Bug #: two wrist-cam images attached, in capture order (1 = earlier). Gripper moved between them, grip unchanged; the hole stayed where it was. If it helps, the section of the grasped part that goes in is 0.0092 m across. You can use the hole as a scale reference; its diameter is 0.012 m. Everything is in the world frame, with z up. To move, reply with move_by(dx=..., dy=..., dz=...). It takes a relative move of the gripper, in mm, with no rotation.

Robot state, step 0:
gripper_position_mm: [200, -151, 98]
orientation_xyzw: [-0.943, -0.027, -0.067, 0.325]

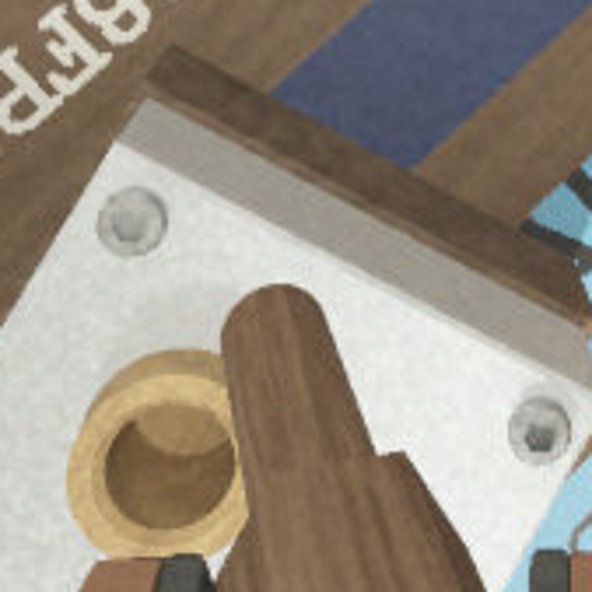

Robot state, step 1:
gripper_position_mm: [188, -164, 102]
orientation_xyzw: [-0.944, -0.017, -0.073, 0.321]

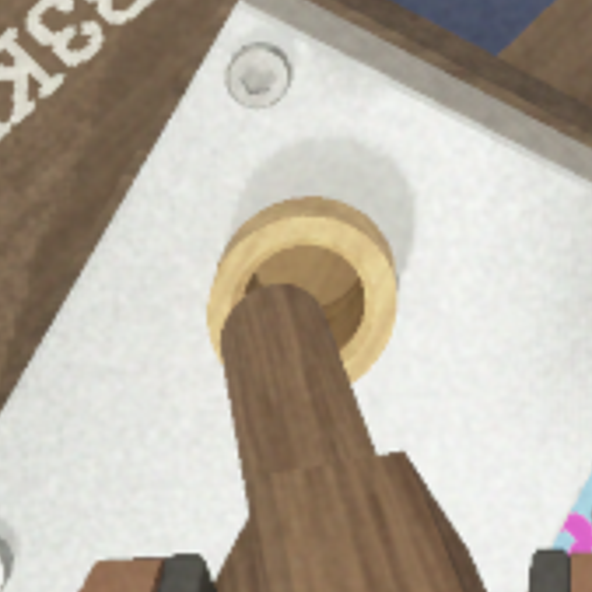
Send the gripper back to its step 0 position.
move_by(dx=12, dy=13, dz=-4)
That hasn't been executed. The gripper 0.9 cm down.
move_by(dx=0, dy=0, dz=-9)
